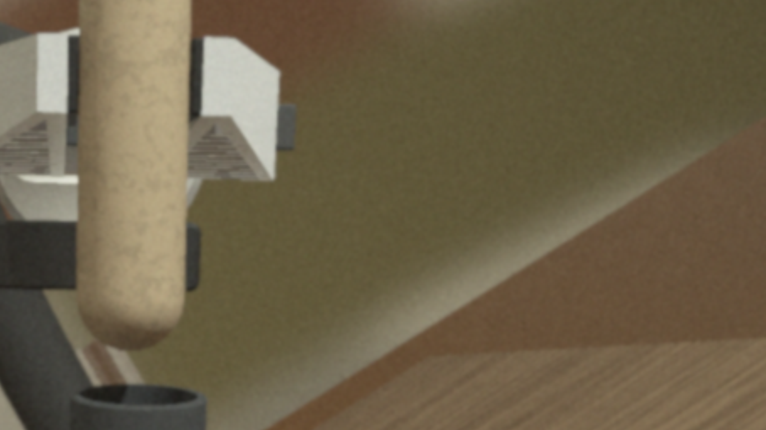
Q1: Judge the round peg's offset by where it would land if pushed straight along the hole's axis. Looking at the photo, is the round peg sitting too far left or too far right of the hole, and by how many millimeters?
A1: Too far left, 2 mm
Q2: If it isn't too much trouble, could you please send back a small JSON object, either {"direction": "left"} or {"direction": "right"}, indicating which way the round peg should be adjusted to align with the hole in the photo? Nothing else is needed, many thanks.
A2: {"direction": "right"}
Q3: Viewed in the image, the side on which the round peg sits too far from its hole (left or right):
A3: Left
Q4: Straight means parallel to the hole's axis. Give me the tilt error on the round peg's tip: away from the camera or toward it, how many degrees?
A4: Toward the camera, 2°
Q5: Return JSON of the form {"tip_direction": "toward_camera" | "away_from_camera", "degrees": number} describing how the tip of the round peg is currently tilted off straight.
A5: {"tip_direction": "toward_camera", "degrees": 2}
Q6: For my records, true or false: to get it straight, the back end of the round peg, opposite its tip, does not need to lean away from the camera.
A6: True
